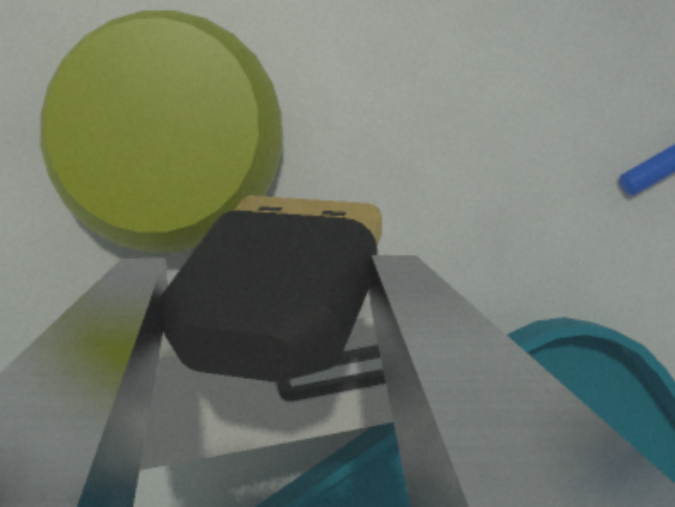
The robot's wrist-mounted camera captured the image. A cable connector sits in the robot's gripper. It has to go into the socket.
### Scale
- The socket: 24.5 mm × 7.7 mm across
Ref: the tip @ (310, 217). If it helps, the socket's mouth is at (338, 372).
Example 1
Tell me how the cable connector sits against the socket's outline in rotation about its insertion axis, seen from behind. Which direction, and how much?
Clockwise, 11 degrees
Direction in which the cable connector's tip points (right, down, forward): [0.34, -0.47, 0.81]
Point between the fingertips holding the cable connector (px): (267, 276)

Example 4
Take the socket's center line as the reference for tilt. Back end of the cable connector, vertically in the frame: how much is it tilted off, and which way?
27°, down

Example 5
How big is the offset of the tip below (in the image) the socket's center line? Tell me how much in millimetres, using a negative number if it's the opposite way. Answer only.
-30.3

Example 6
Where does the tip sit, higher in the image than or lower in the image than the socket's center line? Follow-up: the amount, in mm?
30.3 mm higher
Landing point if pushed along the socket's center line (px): (304, 215)

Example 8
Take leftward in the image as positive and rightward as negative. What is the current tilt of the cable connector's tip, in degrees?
-18°

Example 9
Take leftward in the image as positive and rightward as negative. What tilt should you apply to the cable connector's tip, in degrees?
18°
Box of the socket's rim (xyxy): [272, 340, 405, 403]
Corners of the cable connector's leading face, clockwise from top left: (240, 194), (381, 203), (382, 242), (244, 231)
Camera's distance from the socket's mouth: 18.8 cm
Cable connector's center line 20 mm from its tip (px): (274, 281)

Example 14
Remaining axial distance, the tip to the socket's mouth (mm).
Unclear from nearly end-on: probably 20 to 40 mm. A side view would help.
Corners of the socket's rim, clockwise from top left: (272, 365), (397, 340), (405, 379), (280, 403)

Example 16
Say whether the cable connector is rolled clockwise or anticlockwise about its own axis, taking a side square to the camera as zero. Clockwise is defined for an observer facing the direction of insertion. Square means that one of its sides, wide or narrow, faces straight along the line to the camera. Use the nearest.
Anticlockwise
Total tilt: 34°
